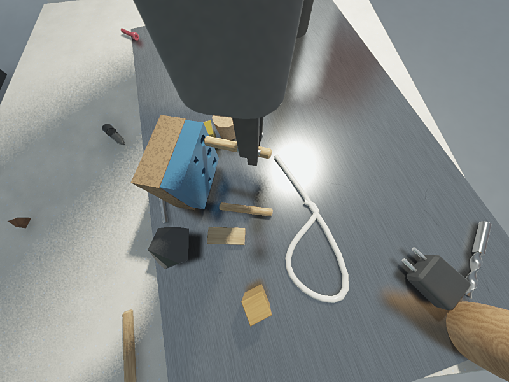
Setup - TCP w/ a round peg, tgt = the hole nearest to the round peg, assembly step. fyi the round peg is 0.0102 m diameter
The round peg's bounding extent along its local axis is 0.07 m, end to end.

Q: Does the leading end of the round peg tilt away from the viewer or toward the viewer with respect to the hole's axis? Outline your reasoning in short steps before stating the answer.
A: If it were straight, the round peg would be seen about 68° from end-on
It's seen about 63° from end-on
Its back end leans 68 - 63 = 5° toward the viewer, so its leading end points away from the viewer
Answer: Away
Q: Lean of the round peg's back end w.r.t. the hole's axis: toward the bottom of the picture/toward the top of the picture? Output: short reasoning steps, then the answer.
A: Leading end at (205, 140)
50 mm back along its center line: (251, 150)
If it were straight, that would be at (252, 147)
The difference has a component of 2.3 px toward the bottom of the picture
At about 1.02 px/mm, that's 2.3 / 1.02 = 2.3 mm
Its back end leans asin(2.3 / 50) = 3° that way, so its leading end points toward the top of the picture
Answer: Down
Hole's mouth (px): (203, 140)
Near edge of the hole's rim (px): (200, 140)
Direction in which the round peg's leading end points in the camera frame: [-0.96, -0.23, 0.16]
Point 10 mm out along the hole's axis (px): (212, 141)
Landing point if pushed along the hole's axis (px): (203, 140)
